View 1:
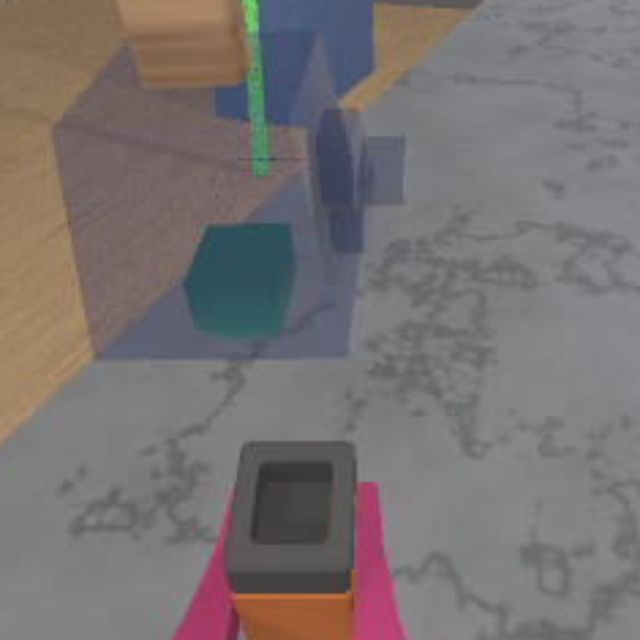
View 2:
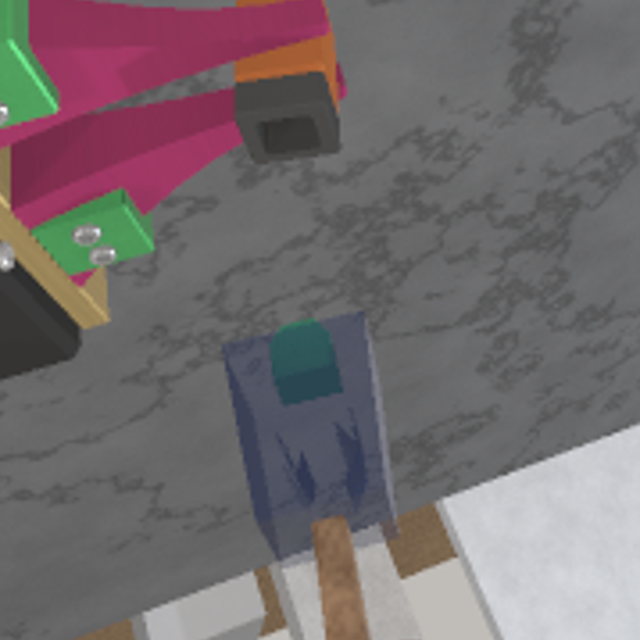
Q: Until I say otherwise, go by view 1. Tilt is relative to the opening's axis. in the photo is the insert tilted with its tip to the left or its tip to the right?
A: right
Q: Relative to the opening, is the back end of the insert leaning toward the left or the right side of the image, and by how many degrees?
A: Toward the left side, 2 degrees
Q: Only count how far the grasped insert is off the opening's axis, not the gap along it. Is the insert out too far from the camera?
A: Yes
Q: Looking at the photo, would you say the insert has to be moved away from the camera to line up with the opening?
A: No
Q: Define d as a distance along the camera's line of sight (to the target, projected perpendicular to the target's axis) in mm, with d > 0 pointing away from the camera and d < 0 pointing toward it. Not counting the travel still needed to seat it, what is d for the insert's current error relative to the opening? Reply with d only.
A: 1.7
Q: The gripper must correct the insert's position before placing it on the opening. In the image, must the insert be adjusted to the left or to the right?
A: To the right
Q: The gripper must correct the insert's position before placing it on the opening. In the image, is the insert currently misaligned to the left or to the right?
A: To the left
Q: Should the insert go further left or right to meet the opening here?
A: right
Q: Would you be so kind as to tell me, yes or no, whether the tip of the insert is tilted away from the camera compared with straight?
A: No
